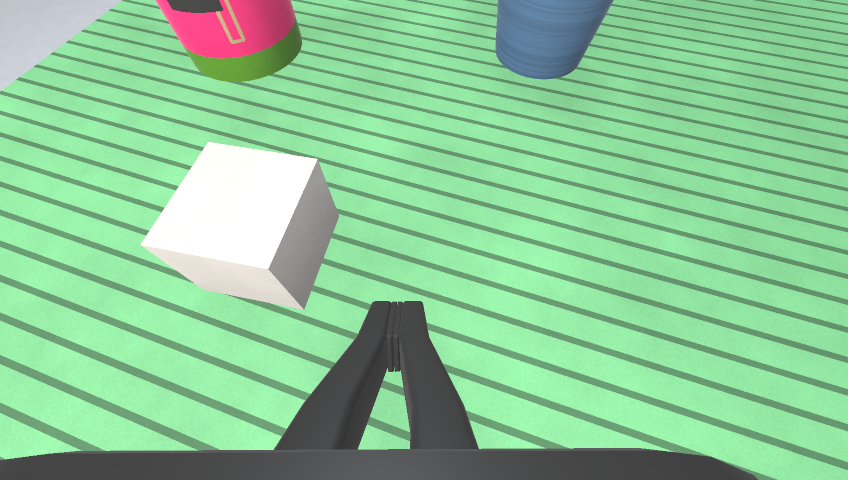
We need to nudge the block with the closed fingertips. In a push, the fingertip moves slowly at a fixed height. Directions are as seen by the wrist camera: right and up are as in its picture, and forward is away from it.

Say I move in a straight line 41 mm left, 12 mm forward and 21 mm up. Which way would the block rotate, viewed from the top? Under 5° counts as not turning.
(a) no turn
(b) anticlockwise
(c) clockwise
a
